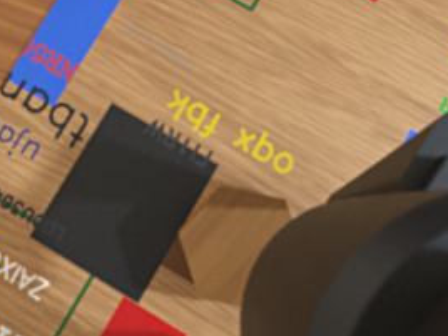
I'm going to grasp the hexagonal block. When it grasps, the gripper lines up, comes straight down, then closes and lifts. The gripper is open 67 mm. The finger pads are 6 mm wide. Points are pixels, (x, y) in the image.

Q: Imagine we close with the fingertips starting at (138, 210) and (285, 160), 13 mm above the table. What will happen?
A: It slips out as the fingers close.
